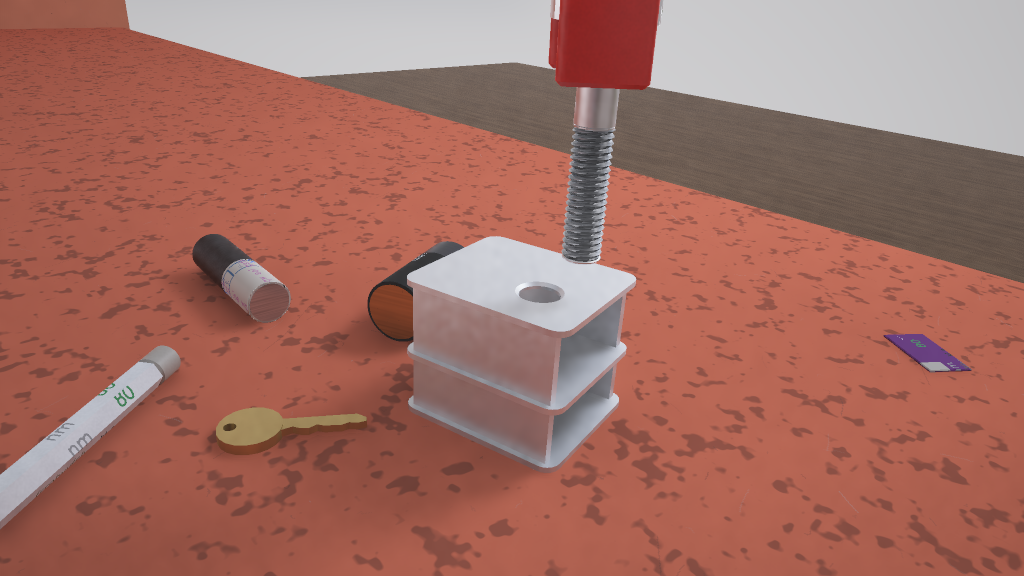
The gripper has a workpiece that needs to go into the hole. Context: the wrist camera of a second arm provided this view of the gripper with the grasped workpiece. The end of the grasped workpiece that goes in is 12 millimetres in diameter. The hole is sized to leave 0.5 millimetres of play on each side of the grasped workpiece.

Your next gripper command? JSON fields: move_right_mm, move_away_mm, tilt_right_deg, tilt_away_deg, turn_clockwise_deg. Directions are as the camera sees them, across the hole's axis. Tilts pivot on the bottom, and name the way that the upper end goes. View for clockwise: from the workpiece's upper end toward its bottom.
{"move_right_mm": -11.4, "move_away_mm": -2.0, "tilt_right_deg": 0, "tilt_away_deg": 0, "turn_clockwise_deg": 0}
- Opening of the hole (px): (539, 291)
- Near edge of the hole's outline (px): (538, 301)
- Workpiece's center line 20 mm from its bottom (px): (587, 193)
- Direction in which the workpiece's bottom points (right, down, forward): [-0.05, 0.91, 0.42]
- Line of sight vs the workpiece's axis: 68 deg
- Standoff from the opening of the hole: 11.6 mm
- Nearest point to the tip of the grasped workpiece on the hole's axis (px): (542, 256)
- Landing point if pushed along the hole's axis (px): (577, 292)
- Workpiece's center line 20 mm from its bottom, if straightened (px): (587, 193)
